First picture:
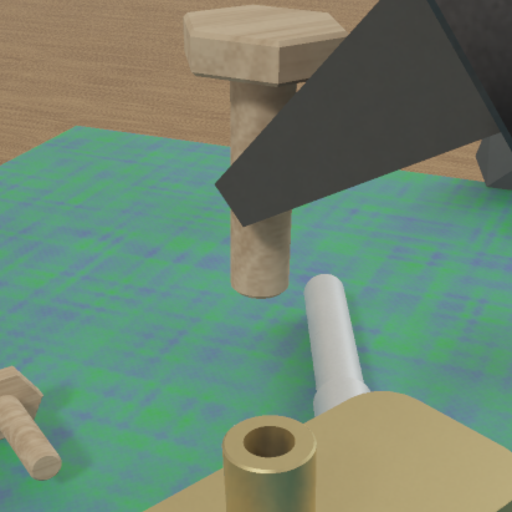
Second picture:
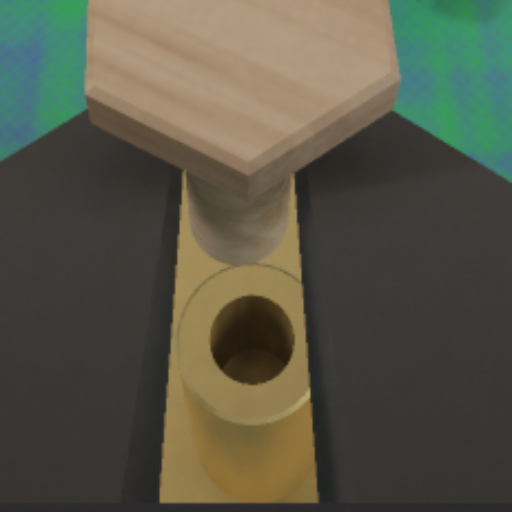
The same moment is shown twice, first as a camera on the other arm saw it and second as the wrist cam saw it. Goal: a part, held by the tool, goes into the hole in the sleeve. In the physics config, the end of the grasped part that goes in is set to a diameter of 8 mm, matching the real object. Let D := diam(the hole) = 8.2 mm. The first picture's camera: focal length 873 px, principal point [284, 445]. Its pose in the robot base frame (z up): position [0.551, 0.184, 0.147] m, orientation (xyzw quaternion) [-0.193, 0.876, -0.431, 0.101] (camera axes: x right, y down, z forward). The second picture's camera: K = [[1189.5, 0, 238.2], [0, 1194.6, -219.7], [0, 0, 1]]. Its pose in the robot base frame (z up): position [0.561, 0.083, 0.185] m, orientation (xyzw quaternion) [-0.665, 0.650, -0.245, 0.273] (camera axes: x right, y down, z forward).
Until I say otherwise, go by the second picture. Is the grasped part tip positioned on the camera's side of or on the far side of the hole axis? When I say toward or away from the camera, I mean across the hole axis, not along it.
Far side

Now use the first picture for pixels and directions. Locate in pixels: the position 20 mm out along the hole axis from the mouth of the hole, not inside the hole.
[266, 329]

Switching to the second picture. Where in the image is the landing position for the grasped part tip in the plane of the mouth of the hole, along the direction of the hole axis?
[246, 332]

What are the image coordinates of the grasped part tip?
[238, 217]

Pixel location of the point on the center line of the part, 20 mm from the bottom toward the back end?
[238, 105]

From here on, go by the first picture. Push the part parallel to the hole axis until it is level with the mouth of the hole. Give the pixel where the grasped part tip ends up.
[264, 442]

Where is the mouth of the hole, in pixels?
[269, 441]

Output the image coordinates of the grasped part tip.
[259, 287]

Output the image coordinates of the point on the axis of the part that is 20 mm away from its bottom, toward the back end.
[262, 140]

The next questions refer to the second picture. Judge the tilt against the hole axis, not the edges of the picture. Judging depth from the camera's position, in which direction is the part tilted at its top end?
Toward the camera's position

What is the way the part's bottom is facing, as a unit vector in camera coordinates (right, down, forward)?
[0.00, 0.66, 0.76]

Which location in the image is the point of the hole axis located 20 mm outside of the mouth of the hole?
[247, 258]

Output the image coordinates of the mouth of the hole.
[252, 338]

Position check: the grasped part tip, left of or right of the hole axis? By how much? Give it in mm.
0 mm

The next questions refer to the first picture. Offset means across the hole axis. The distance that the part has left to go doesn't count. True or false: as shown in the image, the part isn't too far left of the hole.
False

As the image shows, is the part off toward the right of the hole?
No
